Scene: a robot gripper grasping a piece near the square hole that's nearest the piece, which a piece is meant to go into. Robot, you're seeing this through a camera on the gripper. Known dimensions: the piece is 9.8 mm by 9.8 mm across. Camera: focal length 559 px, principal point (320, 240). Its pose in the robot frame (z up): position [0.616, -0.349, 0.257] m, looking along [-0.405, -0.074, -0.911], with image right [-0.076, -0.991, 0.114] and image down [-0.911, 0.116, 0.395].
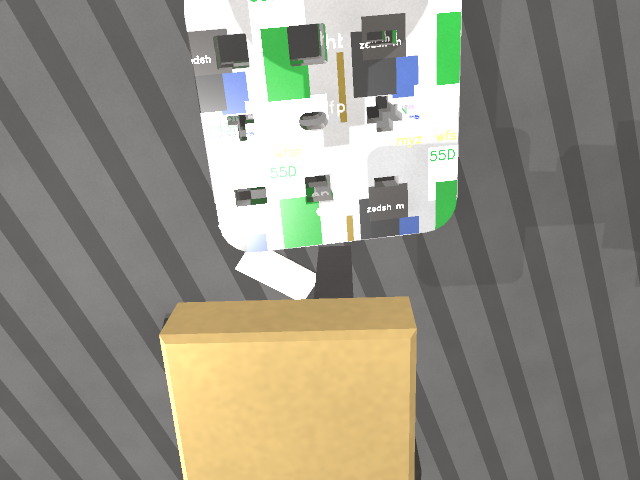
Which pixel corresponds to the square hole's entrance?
(319, 189)

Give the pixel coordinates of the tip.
(335, 260)

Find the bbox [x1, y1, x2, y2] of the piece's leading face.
[318, 245, 351, 275]

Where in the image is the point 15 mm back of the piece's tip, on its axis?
(335, 281)

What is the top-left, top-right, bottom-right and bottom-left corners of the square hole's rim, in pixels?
(304, 177), (331, 174), (333, 200), (307, 203)

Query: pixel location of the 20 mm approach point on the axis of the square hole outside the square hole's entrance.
(325, 205)

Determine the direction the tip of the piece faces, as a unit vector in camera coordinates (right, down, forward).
[0.03, -0.36, 0.93]

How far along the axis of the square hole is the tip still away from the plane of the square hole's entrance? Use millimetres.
66 mm

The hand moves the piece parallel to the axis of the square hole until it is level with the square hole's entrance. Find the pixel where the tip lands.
(313, 192)

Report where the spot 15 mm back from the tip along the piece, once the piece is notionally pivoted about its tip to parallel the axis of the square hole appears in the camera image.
(342, 283)

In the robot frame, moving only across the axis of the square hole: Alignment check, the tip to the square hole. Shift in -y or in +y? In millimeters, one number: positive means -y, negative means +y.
+3

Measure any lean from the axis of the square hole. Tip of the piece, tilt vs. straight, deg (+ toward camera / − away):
-5°

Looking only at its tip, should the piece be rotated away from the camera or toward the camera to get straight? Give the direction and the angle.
Toward the camera, 5°

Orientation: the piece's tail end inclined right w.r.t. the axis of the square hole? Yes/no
no

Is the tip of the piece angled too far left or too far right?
Too far right

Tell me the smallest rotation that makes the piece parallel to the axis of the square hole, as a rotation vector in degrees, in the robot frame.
[8, -3, 0]

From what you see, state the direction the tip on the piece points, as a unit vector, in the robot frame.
[-0.06, -0.14, -0.99]

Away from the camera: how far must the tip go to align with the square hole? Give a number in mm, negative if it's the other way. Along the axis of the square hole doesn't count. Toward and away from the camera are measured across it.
0

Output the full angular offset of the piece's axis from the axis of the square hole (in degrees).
9°
